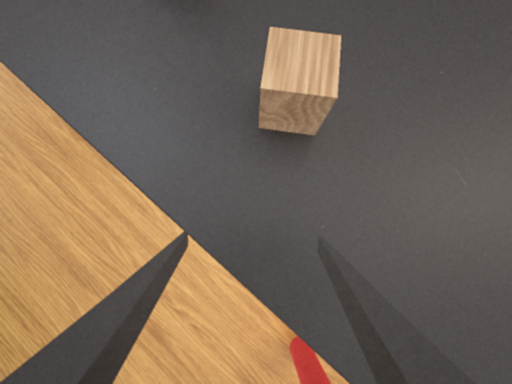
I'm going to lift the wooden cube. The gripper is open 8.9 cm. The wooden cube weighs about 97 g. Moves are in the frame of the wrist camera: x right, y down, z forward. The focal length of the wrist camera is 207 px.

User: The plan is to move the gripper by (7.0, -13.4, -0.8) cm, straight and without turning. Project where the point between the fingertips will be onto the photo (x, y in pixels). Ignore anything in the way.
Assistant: (361, 37)

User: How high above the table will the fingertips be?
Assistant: 7.3 cm

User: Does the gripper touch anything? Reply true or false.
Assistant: false

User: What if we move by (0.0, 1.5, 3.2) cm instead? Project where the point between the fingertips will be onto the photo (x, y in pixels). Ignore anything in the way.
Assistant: (253, 249)

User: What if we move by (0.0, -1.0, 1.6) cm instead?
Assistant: (253, 222)

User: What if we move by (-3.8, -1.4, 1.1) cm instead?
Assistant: (201, 217)
